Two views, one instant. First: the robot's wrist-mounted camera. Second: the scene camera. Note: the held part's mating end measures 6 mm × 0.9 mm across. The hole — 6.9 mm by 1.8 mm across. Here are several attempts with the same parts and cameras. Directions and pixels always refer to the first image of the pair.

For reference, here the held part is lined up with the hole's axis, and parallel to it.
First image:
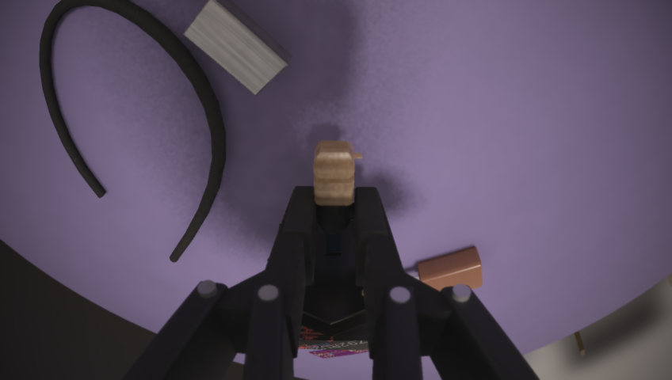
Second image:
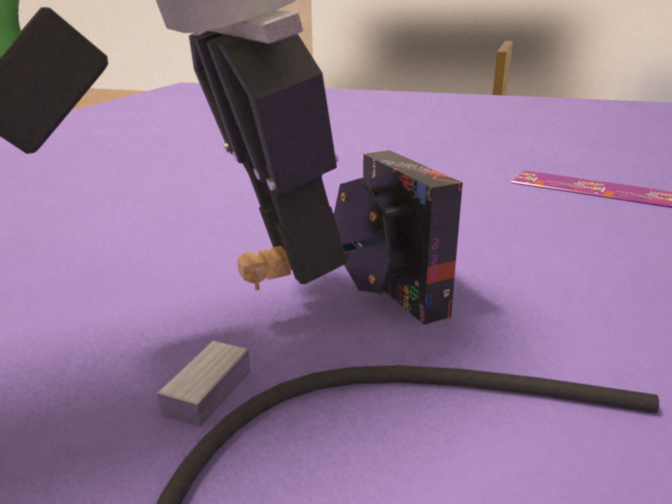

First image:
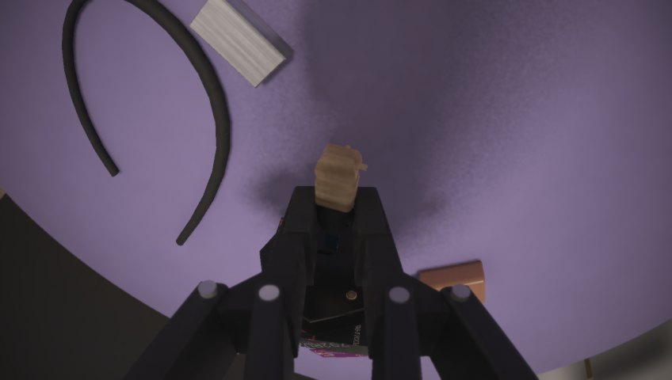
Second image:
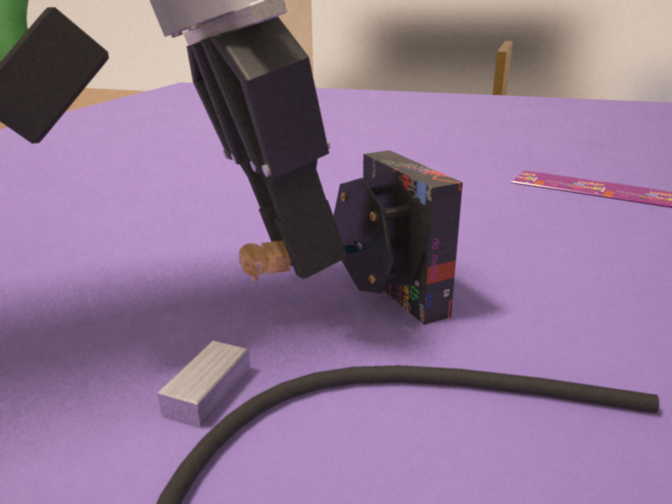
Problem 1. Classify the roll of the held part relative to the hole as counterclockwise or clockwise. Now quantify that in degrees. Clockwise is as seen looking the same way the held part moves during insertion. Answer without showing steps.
8 degrees clockwise
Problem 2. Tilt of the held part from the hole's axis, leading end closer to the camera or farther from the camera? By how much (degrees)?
5 degrees farther
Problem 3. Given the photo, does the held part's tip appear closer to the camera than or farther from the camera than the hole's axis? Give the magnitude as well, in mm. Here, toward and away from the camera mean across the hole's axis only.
2.2 mm farther
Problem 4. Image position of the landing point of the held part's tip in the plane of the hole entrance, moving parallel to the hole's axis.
(330, 248)
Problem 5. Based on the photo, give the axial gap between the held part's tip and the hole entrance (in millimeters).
0.4

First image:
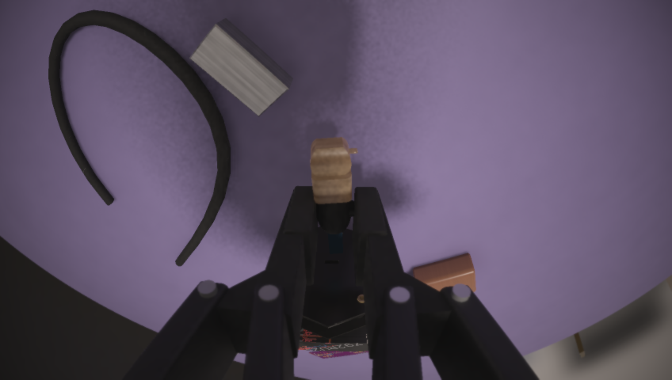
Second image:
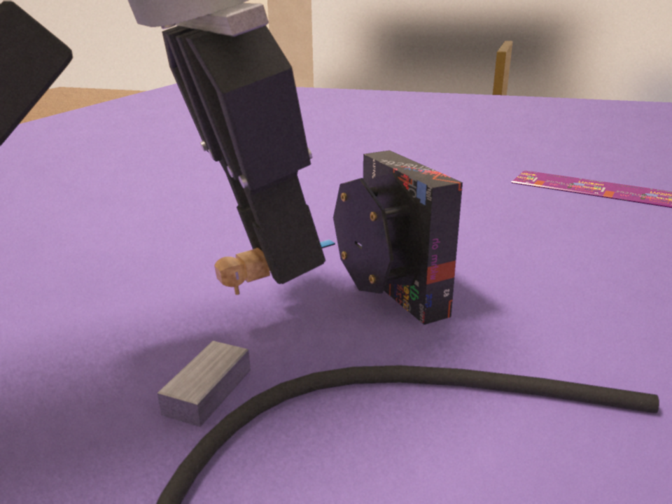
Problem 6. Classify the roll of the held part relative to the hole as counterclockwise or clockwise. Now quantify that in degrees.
4 degrees counterclockwise
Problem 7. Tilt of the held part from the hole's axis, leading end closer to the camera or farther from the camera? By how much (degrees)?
3 degrees closer
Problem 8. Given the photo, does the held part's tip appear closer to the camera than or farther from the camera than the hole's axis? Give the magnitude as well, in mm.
3.2 mm closer
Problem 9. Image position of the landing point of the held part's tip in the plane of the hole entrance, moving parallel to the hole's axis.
(336, 267)
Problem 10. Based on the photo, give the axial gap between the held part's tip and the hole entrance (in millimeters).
12.6

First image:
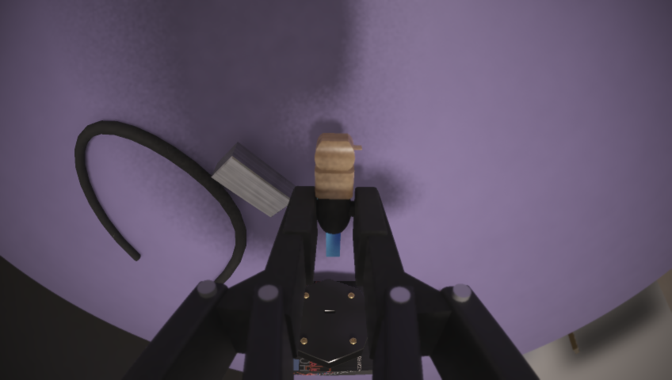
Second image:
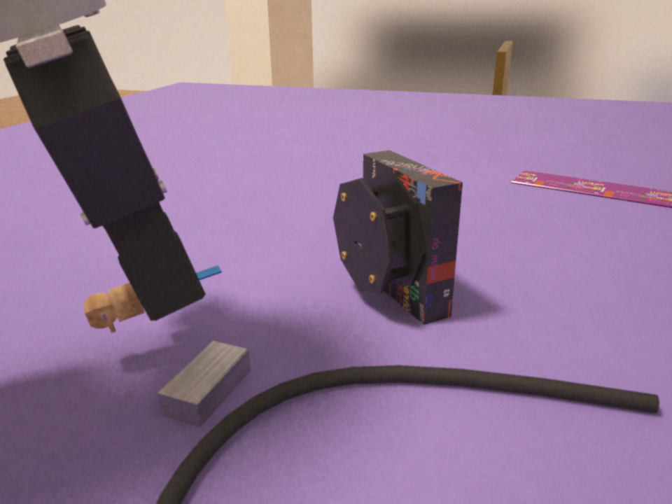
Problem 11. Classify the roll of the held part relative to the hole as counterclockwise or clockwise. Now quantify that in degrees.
1 degree clockwise
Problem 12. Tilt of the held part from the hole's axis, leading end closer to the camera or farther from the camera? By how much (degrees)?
9 degrees closer
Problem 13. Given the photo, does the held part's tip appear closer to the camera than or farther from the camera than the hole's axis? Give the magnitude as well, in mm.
1.7 mm closer
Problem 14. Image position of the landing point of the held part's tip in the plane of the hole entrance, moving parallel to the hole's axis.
(332, 314)
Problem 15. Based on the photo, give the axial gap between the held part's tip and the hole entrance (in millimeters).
67.0

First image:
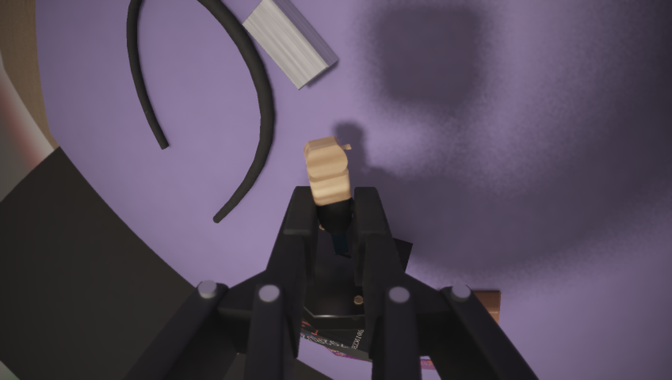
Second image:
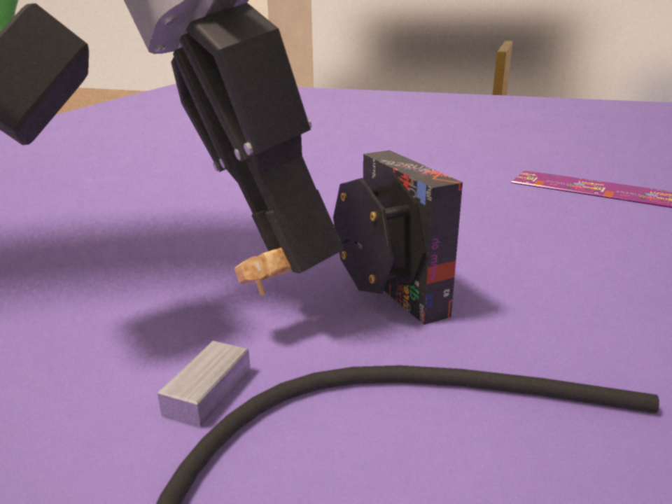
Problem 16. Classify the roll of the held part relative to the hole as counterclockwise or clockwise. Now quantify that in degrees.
34 degrees counterclockwise
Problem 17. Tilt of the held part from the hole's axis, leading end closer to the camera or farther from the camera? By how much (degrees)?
3 degrees closer
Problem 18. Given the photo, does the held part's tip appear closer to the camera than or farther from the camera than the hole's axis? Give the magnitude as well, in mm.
3.0 mm closer
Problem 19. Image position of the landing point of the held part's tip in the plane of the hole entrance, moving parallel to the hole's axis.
(341, 259)
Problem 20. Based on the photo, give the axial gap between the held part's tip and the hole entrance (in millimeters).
5.7
